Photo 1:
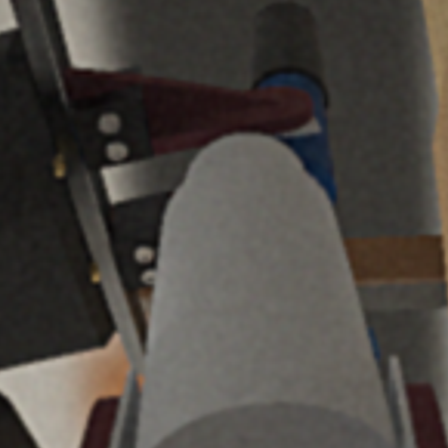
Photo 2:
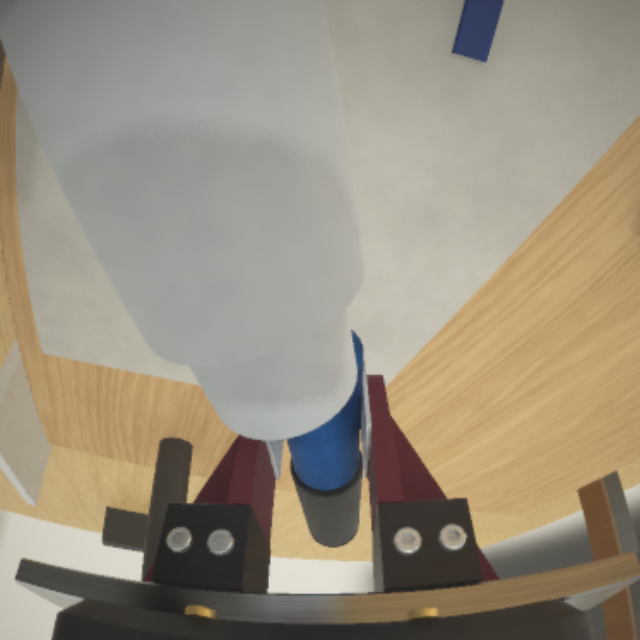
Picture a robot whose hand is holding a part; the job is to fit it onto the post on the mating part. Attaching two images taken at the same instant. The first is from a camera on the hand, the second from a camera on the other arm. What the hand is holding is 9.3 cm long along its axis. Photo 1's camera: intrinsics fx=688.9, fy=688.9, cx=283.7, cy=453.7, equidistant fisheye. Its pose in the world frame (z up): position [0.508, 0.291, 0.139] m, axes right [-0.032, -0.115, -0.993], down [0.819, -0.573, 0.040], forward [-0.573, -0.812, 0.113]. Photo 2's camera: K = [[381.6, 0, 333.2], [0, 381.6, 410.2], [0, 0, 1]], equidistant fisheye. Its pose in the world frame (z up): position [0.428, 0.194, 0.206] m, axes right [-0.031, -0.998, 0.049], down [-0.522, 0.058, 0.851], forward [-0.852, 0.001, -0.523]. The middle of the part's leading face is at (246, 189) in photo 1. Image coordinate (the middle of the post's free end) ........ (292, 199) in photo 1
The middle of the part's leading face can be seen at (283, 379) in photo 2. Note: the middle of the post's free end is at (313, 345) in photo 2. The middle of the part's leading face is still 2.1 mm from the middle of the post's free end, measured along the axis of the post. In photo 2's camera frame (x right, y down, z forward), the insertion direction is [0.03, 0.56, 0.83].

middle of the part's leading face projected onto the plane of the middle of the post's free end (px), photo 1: (246, 184)
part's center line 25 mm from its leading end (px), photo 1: (249, 240)
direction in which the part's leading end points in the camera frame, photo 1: [-0.08, -0.73, 0.67]
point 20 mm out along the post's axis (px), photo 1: (295, 249)

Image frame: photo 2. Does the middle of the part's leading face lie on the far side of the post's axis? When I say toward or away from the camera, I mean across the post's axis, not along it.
no

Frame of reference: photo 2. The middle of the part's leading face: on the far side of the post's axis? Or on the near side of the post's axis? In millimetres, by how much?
9.7 mm to the near side
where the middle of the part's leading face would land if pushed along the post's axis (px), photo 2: (285, 385)
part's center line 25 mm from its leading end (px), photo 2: (243, 269)

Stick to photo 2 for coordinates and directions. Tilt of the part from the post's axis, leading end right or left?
right

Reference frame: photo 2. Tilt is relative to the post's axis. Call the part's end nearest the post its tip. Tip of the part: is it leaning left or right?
Right.

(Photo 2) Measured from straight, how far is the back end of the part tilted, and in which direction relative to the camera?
5°, away from the camera

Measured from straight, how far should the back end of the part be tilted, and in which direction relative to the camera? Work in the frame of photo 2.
5°, toward the camera
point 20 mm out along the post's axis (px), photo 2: (305, 268)
